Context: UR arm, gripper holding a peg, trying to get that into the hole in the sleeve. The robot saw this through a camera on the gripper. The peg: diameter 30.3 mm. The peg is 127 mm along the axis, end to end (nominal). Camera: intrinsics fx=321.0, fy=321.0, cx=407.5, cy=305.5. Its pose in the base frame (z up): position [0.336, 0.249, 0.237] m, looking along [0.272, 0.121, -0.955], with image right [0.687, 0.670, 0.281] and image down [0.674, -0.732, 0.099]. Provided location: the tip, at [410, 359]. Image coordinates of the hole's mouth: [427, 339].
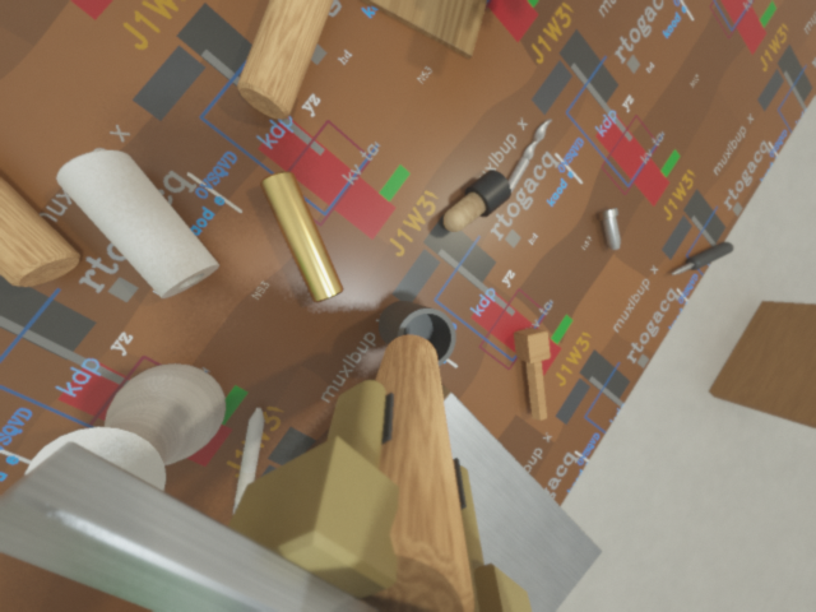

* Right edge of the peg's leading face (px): [433, 360]
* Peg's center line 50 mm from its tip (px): [406, 402]
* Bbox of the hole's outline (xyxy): [401, 313, 451, 365]
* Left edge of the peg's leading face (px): [387, 358]
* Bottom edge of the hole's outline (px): [427, 365]
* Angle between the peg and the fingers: 18 degrees
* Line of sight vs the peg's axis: 20 degrees
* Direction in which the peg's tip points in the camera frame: [0.04, -0.19, 0.98]
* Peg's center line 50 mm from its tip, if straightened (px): [445, 390]
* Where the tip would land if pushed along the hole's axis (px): [405, 354]
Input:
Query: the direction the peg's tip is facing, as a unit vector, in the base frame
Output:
[0.16, 0.28, -0.95]
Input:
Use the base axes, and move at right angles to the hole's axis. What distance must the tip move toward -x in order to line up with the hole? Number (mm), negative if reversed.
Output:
-4.1
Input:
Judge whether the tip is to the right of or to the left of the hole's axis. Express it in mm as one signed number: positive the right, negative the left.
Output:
-14.0
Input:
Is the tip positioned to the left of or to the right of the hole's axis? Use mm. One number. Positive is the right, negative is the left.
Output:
-14.0
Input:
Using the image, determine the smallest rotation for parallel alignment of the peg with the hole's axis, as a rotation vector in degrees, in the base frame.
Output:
[-16, 10, 0]
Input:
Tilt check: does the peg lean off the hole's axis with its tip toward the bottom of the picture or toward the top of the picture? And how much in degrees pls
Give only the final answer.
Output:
Up, 5 degrees
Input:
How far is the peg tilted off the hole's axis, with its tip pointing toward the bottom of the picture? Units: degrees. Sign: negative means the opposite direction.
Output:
-5
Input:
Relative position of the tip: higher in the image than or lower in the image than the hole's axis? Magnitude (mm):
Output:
Lower, 8.5 mm
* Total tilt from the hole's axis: 19 degrees
